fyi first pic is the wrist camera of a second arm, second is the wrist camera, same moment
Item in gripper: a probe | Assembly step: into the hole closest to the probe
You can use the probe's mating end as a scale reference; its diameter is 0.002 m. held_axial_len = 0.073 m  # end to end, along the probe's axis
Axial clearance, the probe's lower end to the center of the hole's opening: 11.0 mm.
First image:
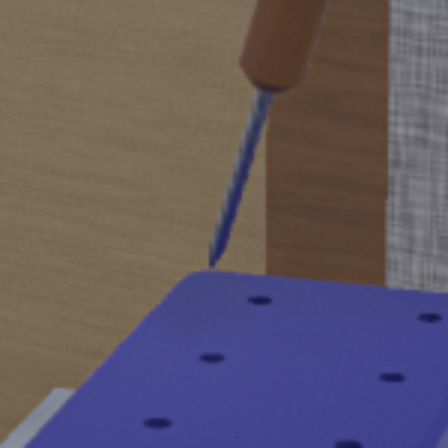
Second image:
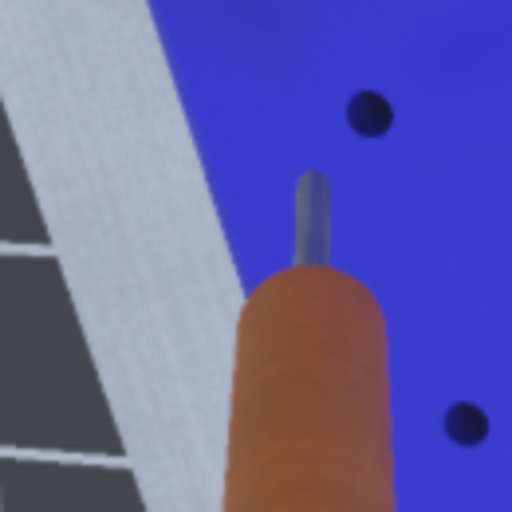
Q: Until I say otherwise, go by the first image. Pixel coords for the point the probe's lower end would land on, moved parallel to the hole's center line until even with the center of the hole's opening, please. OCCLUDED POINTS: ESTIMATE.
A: [211, 358]
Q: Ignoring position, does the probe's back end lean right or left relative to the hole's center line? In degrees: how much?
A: 15° right
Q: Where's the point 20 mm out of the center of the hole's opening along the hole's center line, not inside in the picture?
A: [211, 193]
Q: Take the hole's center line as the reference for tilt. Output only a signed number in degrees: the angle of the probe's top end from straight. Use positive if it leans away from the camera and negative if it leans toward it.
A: -11
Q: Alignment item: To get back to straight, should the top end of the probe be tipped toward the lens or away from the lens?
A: The top end should be tipped 11° away from the lens.
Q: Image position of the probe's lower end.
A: [211, 268]
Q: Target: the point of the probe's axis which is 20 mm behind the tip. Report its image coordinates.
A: [257, 118]
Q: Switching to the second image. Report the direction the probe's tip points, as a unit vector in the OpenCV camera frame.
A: [0.02, -0.42, 0.91]
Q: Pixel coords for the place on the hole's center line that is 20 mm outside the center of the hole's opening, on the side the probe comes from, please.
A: [262, 216]
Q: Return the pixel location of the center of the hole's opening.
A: [369, 114]
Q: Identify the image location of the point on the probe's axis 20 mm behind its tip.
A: [312, 292]
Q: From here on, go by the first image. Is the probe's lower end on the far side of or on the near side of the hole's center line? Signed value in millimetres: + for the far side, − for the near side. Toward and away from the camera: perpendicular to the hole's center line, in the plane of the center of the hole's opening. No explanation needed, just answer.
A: 0
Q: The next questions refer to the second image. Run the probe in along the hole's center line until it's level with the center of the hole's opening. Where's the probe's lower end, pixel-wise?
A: [369, 117]
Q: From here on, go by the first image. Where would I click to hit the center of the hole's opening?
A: [211, 357]
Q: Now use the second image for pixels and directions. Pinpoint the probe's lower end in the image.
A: [313, 170]
